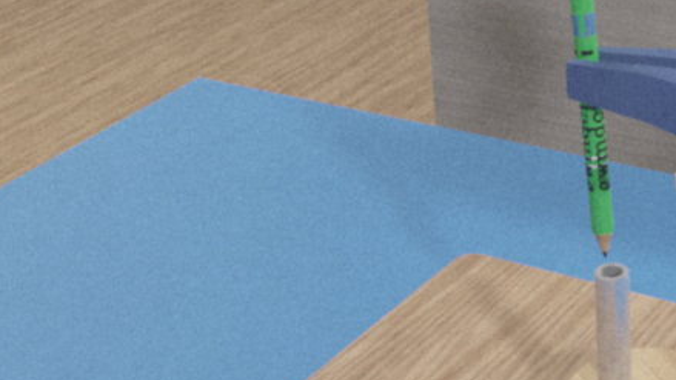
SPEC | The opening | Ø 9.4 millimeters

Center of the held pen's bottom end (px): (605, 257)
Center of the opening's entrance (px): (611, 271)
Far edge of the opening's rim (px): (611, 265)
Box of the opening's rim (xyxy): [599, 265, 623, 277]
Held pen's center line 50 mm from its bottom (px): (594, 137)
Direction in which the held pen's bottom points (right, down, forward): [0.07, 0.97, 0.23]
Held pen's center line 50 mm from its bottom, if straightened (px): (602, 143)
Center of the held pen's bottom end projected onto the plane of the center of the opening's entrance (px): (605, 273)
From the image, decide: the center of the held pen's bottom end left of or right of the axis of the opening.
Left
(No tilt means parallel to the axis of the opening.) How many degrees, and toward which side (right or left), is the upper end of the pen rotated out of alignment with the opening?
4° to the left
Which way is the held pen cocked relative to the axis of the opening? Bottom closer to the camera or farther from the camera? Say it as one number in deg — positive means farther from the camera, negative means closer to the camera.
-7
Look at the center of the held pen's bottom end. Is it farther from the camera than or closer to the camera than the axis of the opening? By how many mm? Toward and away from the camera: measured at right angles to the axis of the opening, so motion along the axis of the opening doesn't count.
Closer, 1.3 mm
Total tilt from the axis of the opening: 8°
